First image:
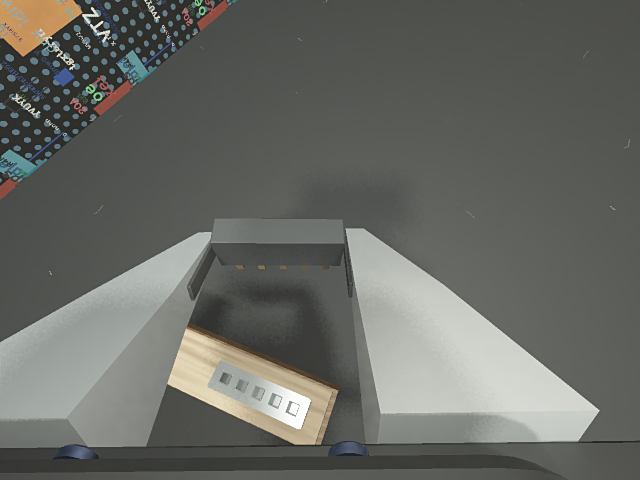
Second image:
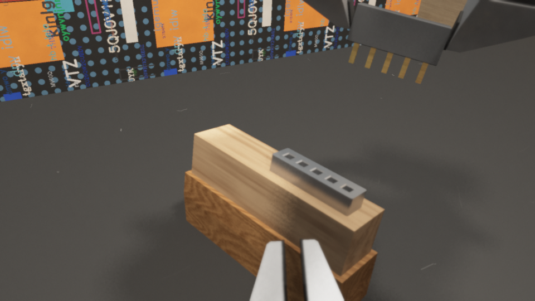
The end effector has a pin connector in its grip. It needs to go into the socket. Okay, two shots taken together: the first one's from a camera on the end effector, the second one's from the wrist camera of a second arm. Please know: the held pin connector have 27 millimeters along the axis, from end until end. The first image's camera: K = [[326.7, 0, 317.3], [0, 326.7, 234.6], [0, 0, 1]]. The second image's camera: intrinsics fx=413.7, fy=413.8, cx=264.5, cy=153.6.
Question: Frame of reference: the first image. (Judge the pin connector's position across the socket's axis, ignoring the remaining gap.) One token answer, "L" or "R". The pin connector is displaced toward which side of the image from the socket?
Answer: R
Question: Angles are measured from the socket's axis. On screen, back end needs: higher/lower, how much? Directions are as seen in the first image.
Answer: Lower, 2°
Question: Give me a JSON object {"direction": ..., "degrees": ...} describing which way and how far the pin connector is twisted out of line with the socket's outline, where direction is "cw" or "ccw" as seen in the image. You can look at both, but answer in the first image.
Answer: {"direction": "ccw", "degrees": 22}
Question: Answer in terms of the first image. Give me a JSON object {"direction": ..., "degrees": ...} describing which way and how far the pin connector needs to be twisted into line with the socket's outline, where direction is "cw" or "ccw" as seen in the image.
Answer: {"direction": "cw", "degrees": 22}
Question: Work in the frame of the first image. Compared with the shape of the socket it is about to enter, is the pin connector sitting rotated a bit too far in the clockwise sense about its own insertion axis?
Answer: No
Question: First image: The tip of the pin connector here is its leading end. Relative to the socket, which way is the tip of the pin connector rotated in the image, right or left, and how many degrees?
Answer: Left, 4 degrees
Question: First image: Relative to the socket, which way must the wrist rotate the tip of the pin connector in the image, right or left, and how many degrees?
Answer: Right, 4 degrees
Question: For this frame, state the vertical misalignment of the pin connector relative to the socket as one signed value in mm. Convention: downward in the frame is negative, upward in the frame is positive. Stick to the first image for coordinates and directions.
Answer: +41.6 mm
